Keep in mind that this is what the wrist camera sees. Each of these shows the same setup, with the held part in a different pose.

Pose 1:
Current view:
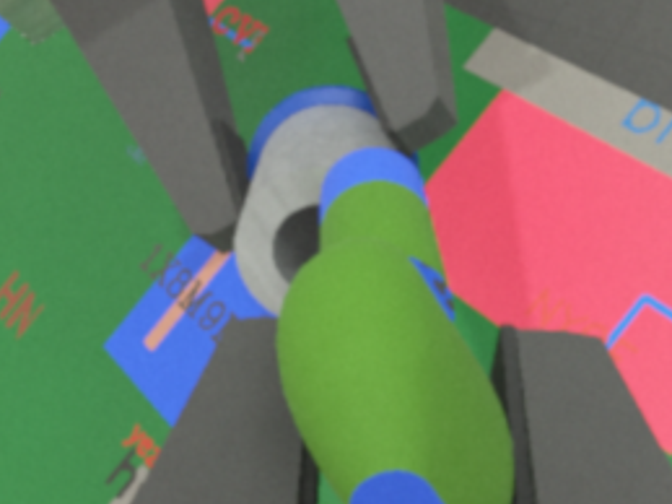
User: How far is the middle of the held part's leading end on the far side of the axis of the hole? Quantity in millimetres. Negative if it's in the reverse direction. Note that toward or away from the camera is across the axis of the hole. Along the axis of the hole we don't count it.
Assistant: -6
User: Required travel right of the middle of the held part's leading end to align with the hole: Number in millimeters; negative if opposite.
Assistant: -4

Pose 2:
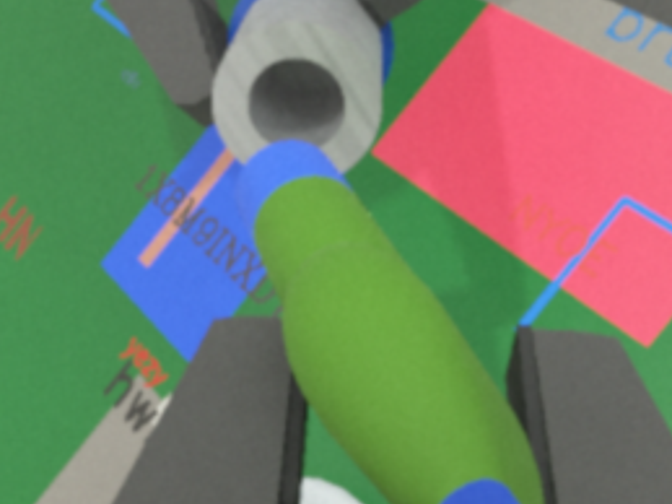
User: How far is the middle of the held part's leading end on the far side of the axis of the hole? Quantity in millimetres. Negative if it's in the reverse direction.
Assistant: 4

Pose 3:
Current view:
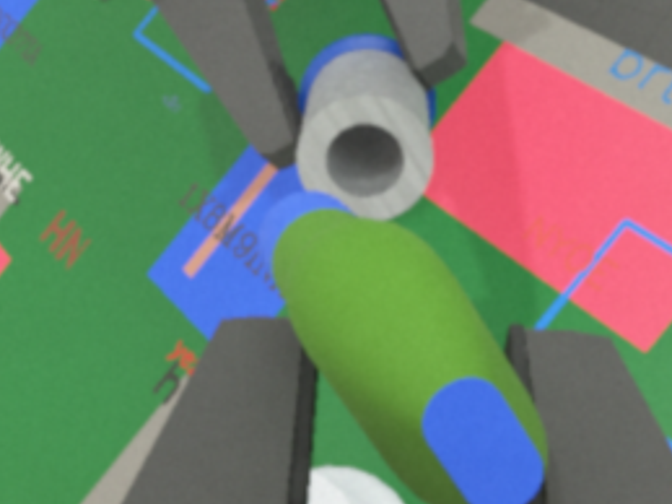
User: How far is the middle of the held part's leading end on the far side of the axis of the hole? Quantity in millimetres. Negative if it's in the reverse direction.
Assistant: -4
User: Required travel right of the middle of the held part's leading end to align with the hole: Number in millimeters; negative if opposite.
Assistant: 5

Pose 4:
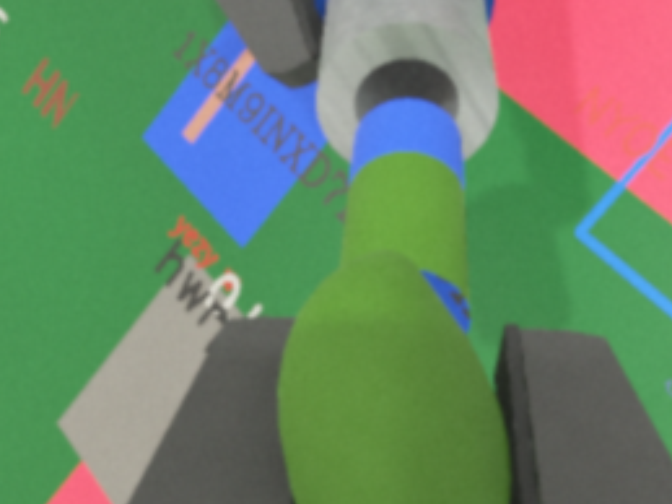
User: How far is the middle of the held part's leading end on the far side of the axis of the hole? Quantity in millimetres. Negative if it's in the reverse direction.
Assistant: 0
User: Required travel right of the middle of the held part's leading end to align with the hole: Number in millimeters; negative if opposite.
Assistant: 0
